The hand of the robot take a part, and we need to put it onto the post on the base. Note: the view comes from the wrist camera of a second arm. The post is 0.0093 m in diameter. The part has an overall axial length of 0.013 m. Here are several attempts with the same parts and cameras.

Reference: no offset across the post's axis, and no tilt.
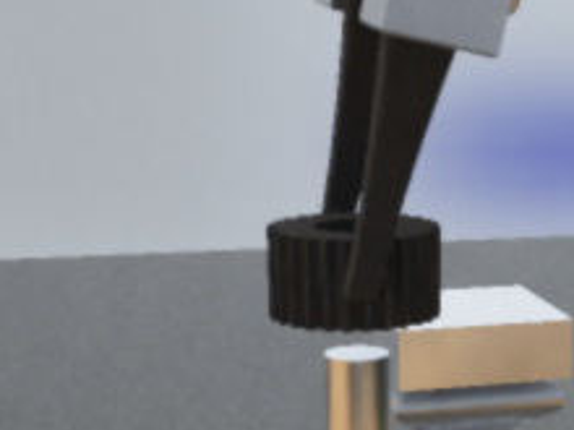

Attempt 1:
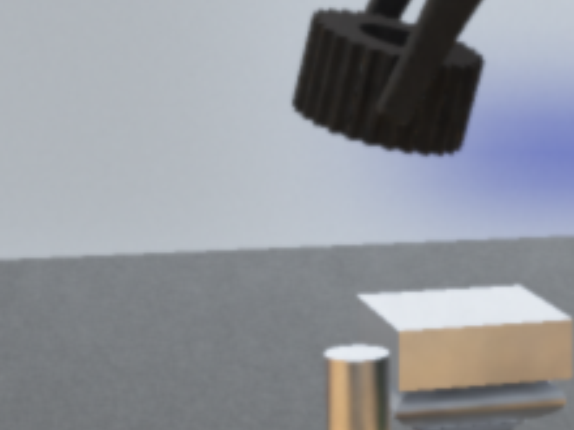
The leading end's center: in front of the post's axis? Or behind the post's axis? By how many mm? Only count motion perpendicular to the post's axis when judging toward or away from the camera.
0.8 mm behind
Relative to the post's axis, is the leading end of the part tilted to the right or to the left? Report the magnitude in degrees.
14° left
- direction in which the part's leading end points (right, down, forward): [-0.29, 0.90, 0.33]

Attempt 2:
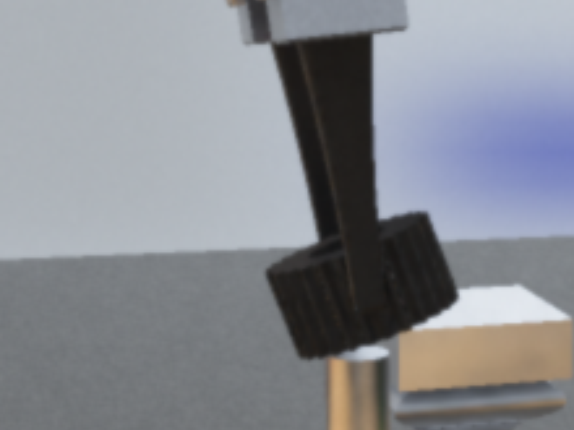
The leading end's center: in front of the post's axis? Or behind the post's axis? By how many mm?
2.6 mm in front
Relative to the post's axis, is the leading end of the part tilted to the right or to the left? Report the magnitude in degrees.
20° right
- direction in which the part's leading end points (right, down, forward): [0.32, 0.91, 0.26]

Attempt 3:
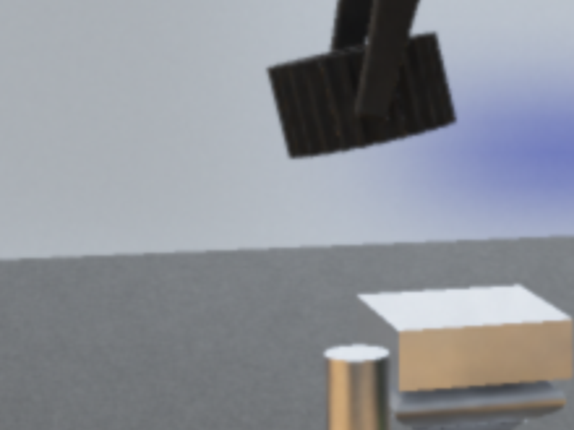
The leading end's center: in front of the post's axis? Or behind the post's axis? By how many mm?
4.7 mm behind
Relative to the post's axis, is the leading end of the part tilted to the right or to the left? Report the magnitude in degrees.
12° right
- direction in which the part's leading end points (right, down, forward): [0.20, 0.95, 0.23]

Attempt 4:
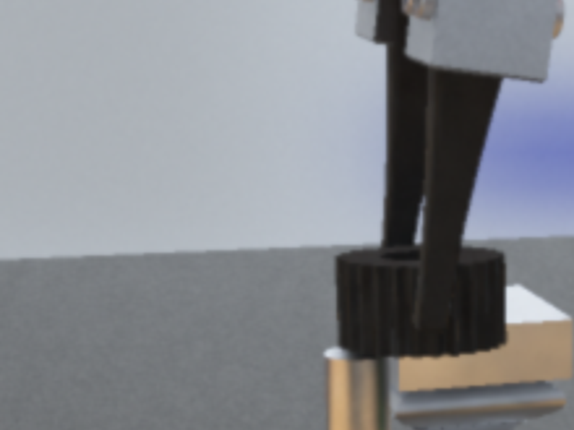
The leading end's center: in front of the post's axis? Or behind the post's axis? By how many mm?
1.3 mm behind
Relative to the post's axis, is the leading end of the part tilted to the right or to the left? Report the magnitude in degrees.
1° right
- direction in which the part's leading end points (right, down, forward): [0.00, 0.98, 0.20]

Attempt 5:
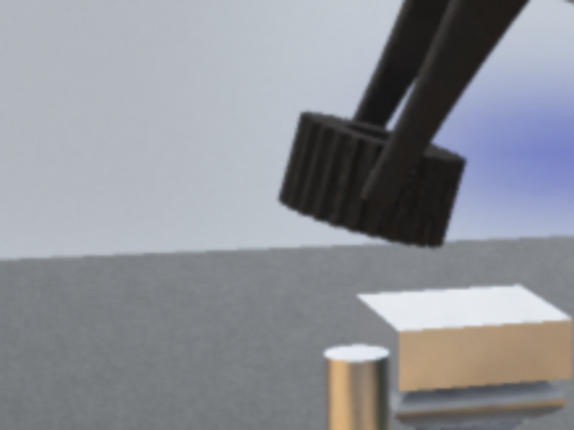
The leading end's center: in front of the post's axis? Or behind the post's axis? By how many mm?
5.0 mm behind
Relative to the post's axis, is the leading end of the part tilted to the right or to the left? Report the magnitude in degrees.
16° left
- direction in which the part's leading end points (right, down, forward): [-0.29, 0.94, 0.18]

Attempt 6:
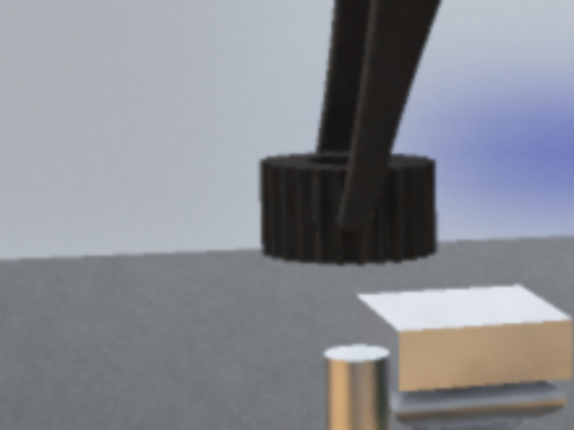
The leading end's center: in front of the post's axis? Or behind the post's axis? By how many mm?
2.1 mm in front
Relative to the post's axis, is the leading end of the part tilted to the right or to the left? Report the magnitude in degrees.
0°
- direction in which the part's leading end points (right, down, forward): [-0.02, 0.97, 0.23]

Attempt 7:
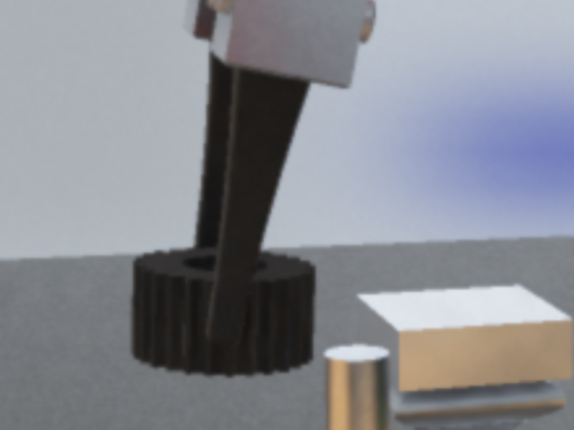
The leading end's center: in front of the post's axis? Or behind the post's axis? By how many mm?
8.3 mm in front
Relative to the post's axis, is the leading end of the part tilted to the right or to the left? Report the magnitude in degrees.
3° left
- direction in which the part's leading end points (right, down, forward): [-0.08, 0.97, 0.25]
